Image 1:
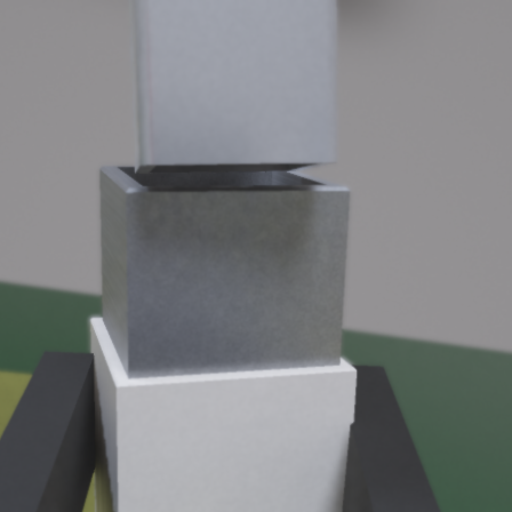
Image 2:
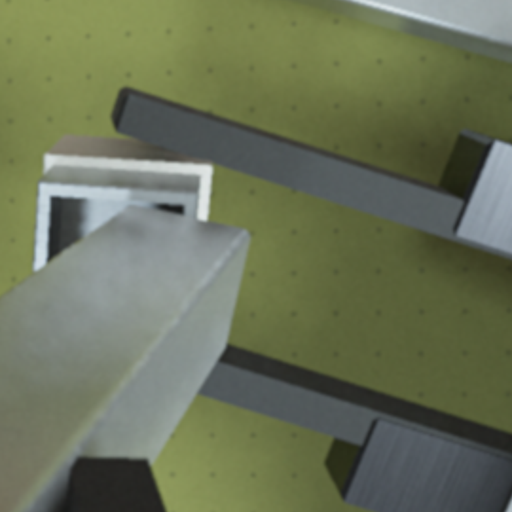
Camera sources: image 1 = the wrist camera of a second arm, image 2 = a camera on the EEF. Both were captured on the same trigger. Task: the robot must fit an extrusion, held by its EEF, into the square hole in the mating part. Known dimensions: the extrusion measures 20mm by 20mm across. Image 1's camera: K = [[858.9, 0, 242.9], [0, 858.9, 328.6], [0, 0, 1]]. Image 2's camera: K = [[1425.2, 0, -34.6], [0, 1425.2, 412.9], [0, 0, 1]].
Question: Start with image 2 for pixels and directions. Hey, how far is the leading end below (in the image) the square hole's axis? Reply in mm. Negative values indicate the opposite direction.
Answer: 1.3
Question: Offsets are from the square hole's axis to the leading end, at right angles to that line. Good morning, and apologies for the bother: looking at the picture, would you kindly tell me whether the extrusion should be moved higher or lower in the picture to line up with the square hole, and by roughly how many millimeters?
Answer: Higher, by 1.3 mm
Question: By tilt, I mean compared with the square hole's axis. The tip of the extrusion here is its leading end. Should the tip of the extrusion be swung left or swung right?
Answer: It should be swung left.
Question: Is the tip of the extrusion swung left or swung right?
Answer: It's swung right.
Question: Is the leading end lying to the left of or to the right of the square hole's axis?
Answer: Right
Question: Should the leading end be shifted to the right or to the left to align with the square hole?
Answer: Left
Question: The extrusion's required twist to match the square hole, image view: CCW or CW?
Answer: CCW
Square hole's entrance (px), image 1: (214,175)
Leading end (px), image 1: (228,168)
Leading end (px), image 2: (174,279)
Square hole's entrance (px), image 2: (112,266)
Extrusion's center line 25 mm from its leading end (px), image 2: (142,313)
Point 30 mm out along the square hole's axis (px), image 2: (95,308)
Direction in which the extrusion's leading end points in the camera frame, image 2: [0.31, -0.28, 0.91]
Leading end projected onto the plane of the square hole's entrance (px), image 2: (174,276)
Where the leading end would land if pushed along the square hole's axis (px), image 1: (228,184)
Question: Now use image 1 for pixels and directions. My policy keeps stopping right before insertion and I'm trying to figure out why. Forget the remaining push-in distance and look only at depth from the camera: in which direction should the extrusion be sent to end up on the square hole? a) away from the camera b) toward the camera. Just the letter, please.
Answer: a
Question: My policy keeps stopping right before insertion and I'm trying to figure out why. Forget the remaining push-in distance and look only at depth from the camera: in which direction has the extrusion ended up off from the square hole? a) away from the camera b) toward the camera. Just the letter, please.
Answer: b
